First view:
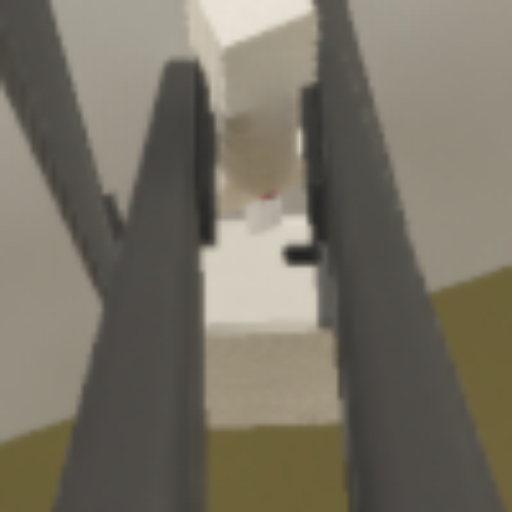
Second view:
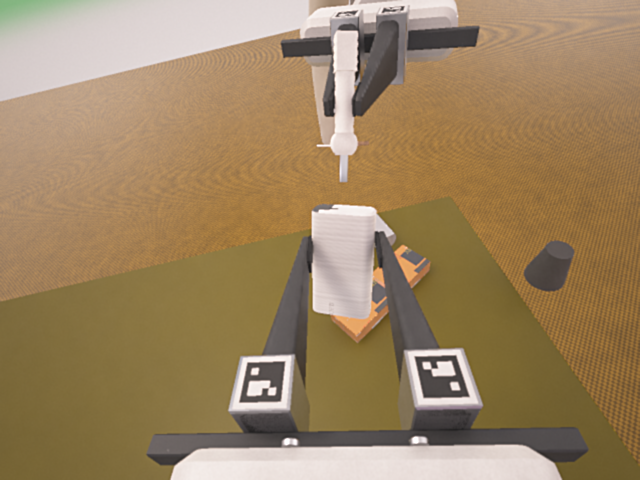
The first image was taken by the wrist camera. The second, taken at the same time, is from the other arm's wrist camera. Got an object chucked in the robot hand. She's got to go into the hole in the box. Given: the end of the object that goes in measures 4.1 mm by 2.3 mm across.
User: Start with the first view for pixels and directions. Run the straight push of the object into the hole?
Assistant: Not yet. Roll the object 21 degrees clockwise, as seen from its rear end. Shift the object 4.5 mm right. Then guide it straight in.
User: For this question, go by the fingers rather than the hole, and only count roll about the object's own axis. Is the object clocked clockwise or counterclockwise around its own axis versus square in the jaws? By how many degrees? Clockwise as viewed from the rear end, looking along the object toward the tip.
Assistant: Can't tell exactly from this view: probably between 11 degrees counterclockwise and 50 degrees counterclockwise. A closer look or another angle would help.
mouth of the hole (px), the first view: (302, 254)
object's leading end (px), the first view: (263, 222)
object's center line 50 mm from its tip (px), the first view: (252, 49)
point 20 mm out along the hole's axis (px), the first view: (301, 203)
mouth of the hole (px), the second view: (334, 208)
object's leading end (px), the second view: (343, 181)
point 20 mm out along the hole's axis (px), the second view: (334, 168)
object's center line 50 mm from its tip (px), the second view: (345, 66)
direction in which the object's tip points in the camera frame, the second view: [0.01, 0.94, 0.34]
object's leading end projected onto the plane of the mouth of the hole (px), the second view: (342, 209)
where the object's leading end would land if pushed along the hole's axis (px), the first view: (266, 257)
